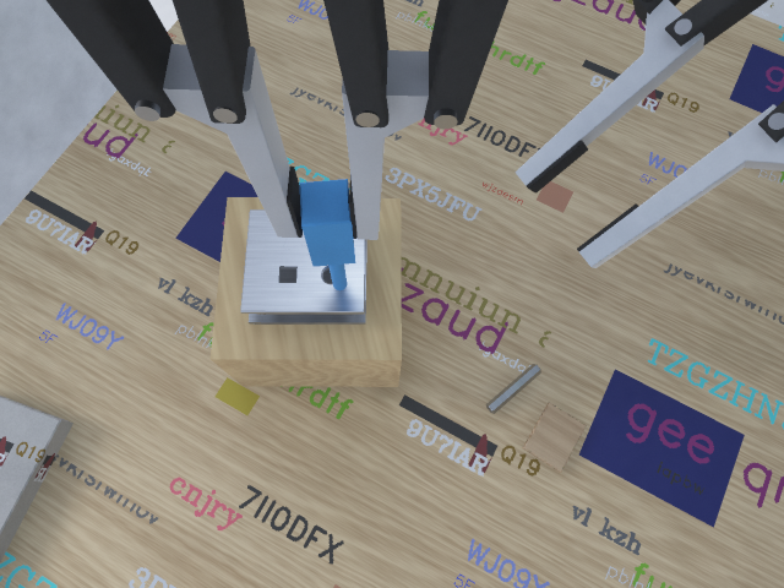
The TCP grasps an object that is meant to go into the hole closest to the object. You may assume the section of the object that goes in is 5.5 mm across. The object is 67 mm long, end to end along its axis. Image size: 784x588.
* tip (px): [340, 283]
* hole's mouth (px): [331, 274]
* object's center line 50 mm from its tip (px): [329, 227]
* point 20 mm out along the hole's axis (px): [326, 253]
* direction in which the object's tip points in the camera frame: [-0.02, 0.32, 0.95]
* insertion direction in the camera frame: [-0.01, 0.33, 0.94]
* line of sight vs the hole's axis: 22 degrees
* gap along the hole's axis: 0.2 mm
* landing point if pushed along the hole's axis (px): [340, 284]
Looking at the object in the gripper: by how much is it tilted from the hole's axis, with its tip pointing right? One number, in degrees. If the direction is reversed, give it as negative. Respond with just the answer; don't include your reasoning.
0
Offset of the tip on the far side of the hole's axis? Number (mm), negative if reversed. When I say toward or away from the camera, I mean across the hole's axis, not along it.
-4.5
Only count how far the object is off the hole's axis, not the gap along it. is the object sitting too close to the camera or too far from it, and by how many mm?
too close to the camera, 4.5 mm
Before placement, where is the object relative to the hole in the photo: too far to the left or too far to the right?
It's too far to the right.
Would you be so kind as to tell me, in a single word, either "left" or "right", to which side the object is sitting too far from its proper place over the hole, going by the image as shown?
right
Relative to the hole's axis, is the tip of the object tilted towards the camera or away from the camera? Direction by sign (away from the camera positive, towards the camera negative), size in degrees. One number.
+1
